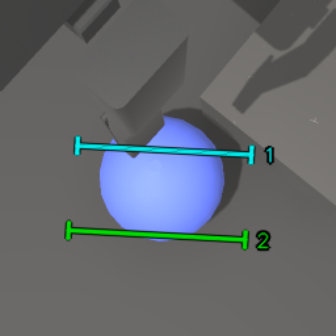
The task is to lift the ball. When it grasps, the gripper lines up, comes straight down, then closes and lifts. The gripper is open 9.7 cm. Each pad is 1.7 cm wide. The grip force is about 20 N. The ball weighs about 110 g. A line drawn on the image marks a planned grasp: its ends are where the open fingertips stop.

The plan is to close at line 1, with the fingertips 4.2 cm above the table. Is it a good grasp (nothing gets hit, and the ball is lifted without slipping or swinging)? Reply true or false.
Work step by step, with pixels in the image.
Open fingertips: [77, 145] and [251, 154]
Way in: clear.
The fingers overlap it by 2.7 cm from their tips.
Width at the pads: 6.5 cm
Once gripped, the pads press on it about 15° from head-on.
Weight: about 110 g
Center of mass: [162, 179], 1.5 cm horizontally from the middle of where it's gripped
The pads can hold that.
Answer: true
